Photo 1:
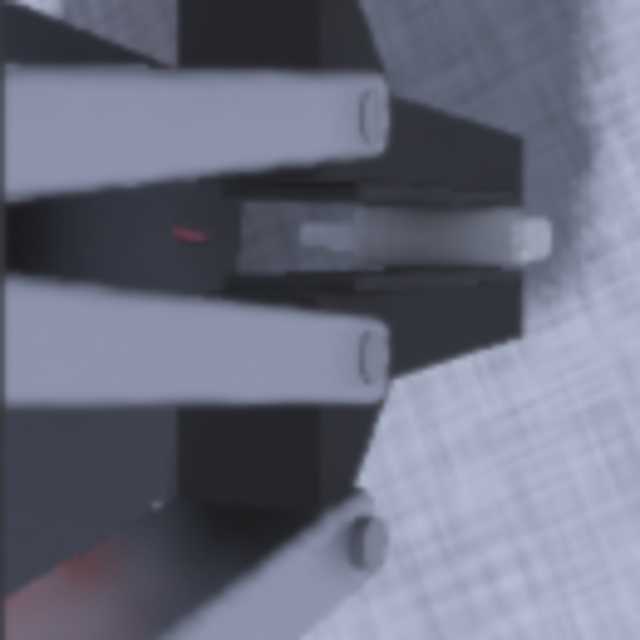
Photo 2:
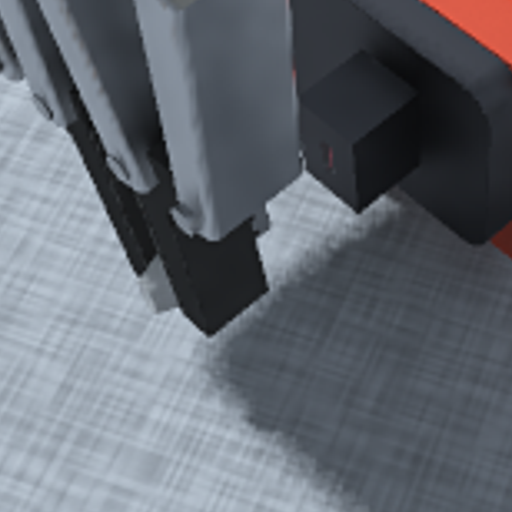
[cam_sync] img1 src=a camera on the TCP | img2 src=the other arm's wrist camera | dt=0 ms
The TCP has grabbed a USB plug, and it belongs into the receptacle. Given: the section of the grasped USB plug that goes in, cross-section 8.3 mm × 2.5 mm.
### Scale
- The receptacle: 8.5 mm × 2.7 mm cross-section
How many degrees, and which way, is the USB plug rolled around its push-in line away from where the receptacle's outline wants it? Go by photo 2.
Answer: 8° counterclockwise.
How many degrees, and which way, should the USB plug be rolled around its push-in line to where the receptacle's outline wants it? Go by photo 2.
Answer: 8° clockwise.
